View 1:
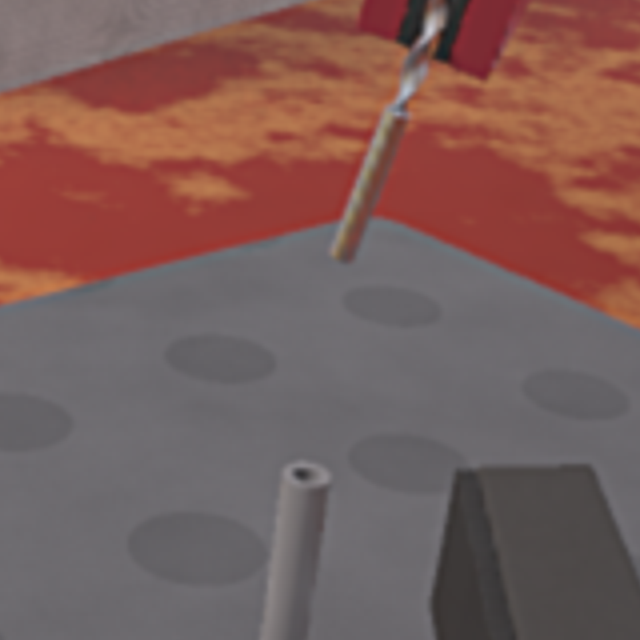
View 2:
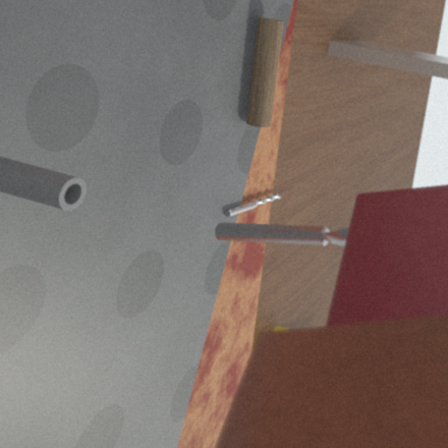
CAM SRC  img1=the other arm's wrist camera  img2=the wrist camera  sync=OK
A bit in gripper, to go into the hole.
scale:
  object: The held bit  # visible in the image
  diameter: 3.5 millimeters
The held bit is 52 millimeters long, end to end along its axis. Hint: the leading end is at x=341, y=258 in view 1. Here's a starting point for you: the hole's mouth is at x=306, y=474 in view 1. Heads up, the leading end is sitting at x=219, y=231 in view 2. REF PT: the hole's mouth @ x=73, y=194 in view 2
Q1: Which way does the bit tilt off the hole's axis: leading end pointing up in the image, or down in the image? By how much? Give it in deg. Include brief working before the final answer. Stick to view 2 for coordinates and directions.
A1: Leading end at x=219, y=231
20 mm back along its center line: x=310, y=235
If it were straight, that would be at x=312, y=256
The difference has a component of 20.0 px up in the image
At about 5.42 px/mm, that's 20.0 / 5.42 = 3.7 mm
Its back end leans asin(3.7 / 20) = 11° that way, so its leading end points down in the image
Final answer: down, 11 degrees

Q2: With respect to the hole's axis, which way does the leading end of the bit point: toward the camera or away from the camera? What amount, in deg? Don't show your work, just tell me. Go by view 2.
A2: away, 8 degrees

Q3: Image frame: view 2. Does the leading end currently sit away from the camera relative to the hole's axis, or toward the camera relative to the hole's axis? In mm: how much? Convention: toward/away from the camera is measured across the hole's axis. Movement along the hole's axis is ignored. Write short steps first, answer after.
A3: View 2: leading end at x=219, y=231, hole at x=73, y=194
View 1: leading end at x=341, y=258, hole at x=306, y=474
Let g be the gap along the axis, d the offset away from view 2's camera, and s the offset downward in view 2
s ≈ -0.6 mm
In view 2 it looks 26.3 mm out along the axis: 0.77 g + 0.64 d = 26.3
In view 1 it looks 30.4 mm out along the axis: 0.88 g - 0.3 d + 0.38 s = 30.4
Solving: g = 34.6 mm, d = -0.6 mm
Final answer: toward, 0.6 mm

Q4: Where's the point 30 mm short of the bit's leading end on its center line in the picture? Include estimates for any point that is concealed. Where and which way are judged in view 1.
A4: x=416, y=64

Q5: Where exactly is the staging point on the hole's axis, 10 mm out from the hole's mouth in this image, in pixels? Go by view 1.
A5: x=314, y=414

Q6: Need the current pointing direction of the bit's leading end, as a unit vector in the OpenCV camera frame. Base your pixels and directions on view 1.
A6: [-0.28, 0.83, 0.48]

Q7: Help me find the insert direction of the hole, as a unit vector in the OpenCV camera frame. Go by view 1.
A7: [-0.06, 0.91, 0.41]

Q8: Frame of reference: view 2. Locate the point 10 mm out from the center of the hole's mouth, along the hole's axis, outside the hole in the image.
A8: x=113, y=205

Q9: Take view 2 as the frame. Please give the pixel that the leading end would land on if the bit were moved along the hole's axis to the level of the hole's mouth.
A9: x=71, y=190

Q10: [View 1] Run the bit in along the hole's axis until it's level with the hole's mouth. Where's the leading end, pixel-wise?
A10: x=313, y=475
